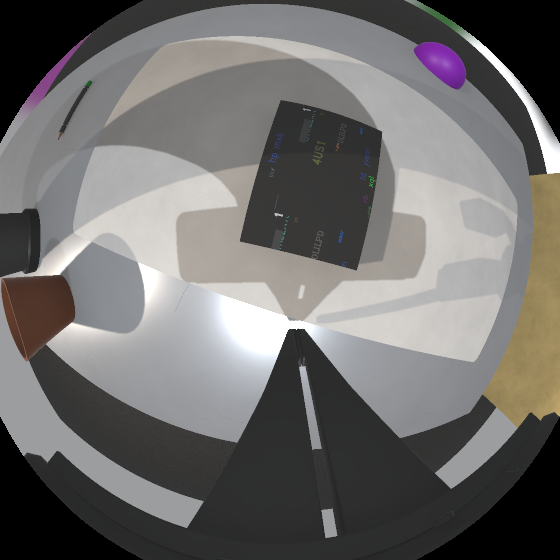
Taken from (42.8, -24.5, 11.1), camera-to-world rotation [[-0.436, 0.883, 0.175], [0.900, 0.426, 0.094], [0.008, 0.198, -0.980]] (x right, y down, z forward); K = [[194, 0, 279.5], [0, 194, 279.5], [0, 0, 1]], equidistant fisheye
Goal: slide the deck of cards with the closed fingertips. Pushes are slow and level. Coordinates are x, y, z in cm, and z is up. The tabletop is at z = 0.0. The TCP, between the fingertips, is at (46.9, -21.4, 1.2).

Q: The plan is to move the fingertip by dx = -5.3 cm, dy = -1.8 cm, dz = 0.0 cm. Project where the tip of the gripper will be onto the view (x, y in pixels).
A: (311, 231)

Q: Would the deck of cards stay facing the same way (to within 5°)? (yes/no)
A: yes

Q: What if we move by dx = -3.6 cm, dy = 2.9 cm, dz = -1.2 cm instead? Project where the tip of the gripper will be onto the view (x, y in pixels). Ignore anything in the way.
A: (360, 292)
